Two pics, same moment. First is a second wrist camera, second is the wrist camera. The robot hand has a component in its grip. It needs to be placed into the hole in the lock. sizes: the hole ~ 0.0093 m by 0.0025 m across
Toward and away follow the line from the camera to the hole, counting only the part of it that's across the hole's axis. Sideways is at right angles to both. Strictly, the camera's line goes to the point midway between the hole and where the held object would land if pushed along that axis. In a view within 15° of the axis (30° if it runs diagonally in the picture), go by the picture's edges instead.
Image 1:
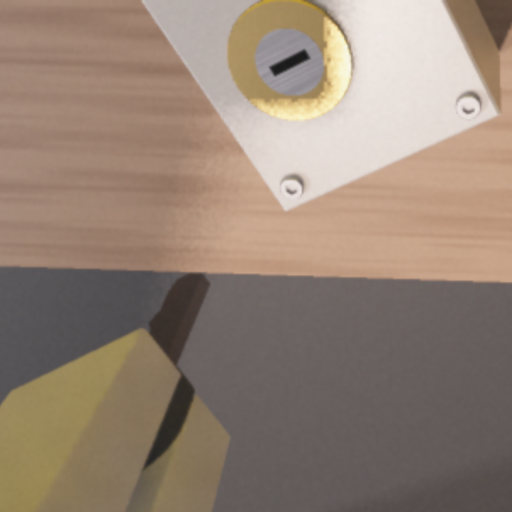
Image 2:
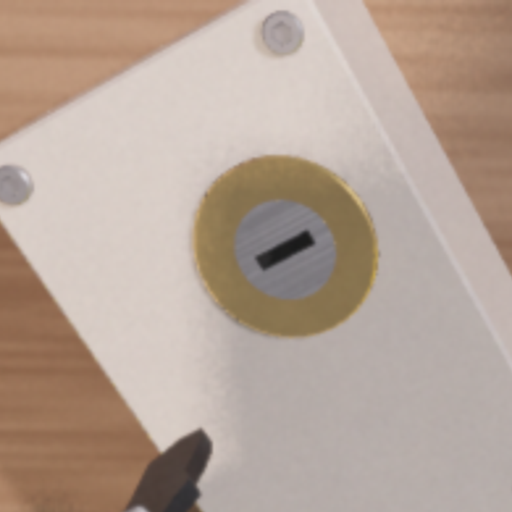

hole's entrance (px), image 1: [289, 62]
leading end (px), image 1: [187, 281]
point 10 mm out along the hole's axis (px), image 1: [282, 82]
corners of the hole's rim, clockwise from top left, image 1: [268, 66], [304, 48], [310, 58], [274, 76]
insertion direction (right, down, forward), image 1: [0.04, -0.66, 0.75]
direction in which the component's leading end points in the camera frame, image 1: [0.02, -0.57, 0.82]
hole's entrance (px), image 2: [285, 250]
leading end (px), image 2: [196, 439]
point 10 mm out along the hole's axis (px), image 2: [273, 269]
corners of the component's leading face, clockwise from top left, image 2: [180, 437], [201, 426], [213, 442], [192, 452]
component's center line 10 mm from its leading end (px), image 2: [173, 489]
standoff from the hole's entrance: 78.6 mm
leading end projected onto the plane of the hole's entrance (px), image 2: [315, 234]
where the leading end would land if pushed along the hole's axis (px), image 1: [269, 73]
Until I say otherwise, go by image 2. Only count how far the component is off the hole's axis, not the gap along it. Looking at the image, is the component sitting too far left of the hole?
No
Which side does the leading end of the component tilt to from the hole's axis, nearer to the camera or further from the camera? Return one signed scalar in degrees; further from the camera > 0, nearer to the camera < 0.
-6
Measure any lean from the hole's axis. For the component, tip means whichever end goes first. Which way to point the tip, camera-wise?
Away from the camera.
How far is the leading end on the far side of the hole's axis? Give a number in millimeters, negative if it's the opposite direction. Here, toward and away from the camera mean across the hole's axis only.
-4.6
